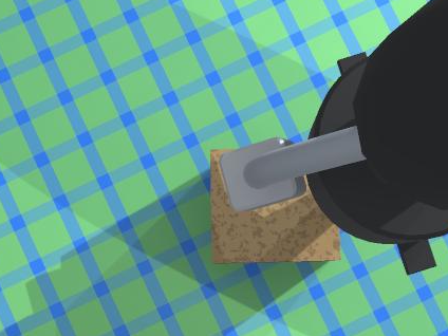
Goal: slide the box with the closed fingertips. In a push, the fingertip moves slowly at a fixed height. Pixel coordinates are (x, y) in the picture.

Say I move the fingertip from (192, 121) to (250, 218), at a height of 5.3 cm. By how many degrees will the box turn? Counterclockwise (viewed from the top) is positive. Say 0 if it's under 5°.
28
